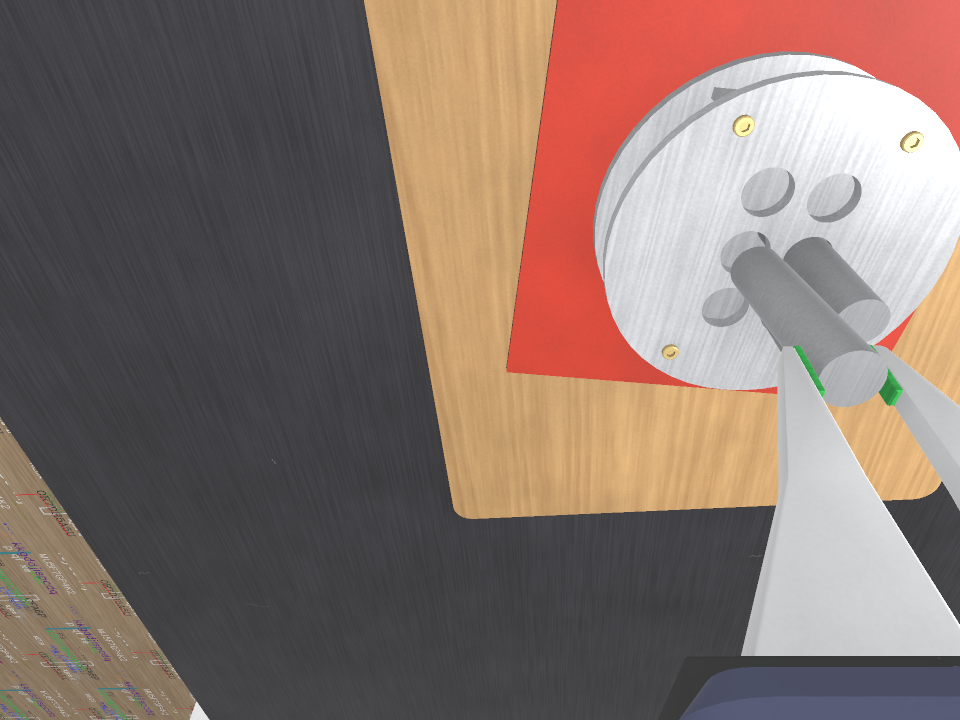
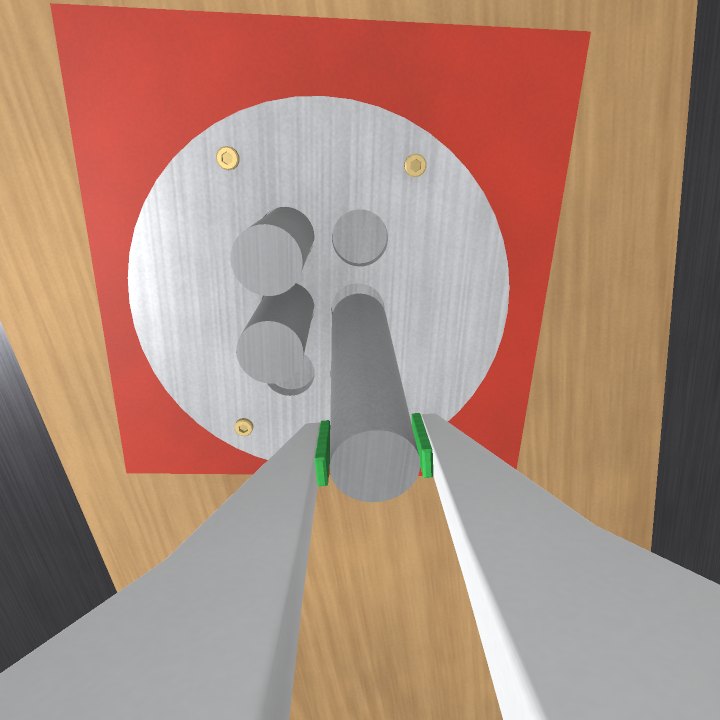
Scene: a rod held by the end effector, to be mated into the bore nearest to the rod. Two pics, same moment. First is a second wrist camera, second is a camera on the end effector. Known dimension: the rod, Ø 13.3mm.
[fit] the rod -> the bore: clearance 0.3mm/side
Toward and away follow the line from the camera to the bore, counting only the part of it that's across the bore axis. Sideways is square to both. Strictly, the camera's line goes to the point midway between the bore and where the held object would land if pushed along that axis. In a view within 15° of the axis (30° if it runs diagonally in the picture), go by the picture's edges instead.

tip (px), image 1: (755, 269)
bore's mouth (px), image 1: (745, 253)
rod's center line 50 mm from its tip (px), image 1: (837, 362)
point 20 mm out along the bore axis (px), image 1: (769, 288)
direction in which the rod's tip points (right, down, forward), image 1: [0.03, -0.51, 0.86]
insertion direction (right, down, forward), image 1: [0.02, -0.59, 0.80]
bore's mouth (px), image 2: (357, 309)
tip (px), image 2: (359, 319)
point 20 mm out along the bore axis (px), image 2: (359, 333)
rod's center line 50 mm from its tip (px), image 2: (372, 440)
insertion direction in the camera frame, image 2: [-0.04, -0.37, 0.93]
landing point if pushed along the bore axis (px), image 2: (358, 309)
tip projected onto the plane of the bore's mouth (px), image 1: (744, 254)
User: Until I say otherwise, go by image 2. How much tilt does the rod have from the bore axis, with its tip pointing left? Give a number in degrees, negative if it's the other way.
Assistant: 0
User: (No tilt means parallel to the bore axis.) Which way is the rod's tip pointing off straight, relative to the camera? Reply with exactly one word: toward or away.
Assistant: toward
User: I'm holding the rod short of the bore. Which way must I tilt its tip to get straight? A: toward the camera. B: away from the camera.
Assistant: B
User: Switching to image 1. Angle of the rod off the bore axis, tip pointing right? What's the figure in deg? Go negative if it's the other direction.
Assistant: -3
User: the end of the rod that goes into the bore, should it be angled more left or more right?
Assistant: right
